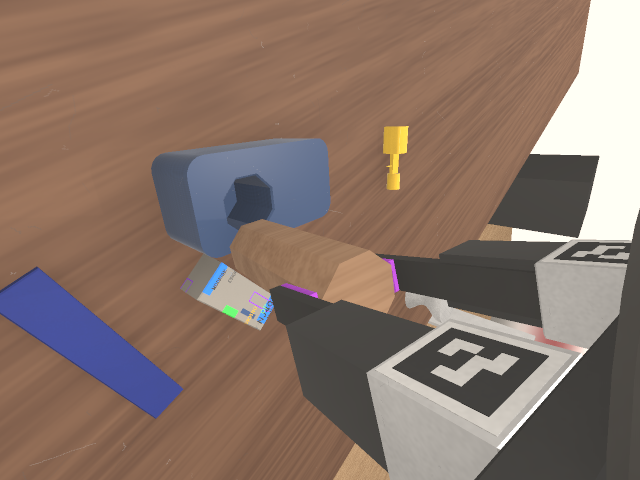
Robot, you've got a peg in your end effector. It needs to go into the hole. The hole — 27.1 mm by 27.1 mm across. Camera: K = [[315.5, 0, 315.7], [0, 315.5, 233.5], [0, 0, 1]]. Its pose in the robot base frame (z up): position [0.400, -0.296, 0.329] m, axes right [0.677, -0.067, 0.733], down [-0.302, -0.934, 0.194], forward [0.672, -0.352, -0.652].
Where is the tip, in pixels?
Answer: [258, 248]
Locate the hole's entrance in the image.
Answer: [250, 205]
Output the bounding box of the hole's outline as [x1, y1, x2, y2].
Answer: [225, 176, 273, 233]
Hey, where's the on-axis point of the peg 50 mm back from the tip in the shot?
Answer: [316, 276]
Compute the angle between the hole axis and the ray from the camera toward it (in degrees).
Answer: 36.8°
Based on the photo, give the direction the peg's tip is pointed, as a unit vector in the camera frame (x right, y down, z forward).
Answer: [-0.55, -0.16, 0.82]
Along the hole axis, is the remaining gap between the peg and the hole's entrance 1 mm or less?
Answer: no
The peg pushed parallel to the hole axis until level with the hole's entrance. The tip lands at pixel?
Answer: [246, 243]
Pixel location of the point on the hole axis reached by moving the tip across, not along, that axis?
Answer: [263, 207]
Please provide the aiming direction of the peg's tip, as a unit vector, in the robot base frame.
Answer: [0.23, -0.10, -0.97]
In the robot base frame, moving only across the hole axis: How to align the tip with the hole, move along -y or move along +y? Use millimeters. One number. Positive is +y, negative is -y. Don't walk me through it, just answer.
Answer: 18.4
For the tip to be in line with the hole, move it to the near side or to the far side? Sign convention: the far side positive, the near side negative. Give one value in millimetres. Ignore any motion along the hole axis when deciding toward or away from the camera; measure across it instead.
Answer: -4.3
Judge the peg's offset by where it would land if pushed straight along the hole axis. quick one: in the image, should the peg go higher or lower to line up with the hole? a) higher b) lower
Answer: a
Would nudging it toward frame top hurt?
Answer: No
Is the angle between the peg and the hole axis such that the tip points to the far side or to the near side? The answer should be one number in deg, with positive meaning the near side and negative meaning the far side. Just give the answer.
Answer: -14.3
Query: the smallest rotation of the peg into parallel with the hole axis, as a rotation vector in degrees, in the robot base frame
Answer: [6, 13, 0]
